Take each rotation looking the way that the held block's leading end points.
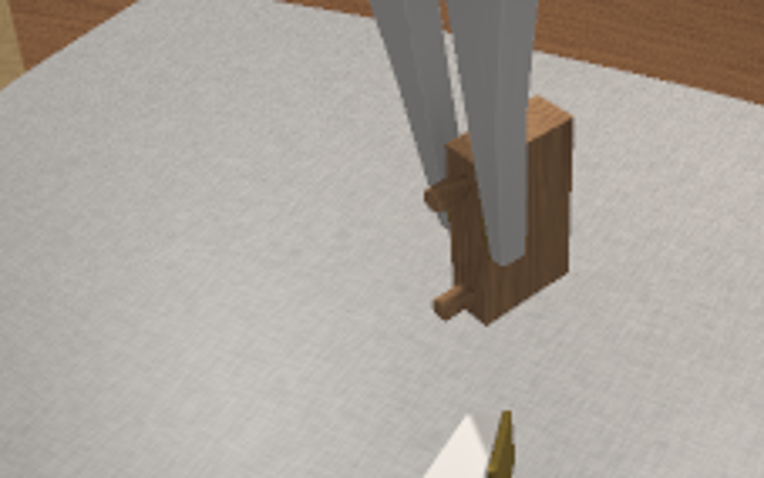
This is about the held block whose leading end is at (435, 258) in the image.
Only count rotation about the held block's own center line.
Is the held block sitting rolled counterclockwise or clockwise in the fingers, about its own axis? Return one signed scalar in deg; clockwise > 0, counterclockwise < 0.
-9.5

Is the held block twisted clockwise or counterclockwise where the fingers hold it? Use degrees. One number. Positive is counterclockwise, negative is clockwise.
9.5
